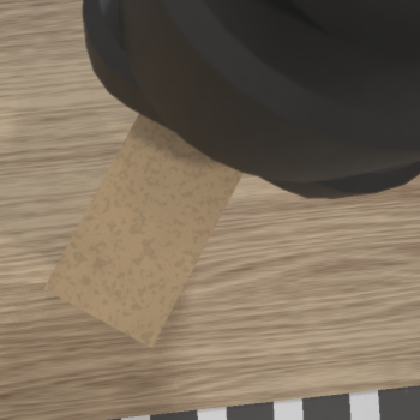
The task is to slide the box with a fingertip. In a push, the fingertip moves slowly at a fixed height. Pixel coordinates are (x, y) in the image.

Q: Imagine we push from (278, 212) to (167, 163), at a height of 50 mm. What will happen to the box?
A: It slides, and turns counterclockwise by about 40° (seen from above).
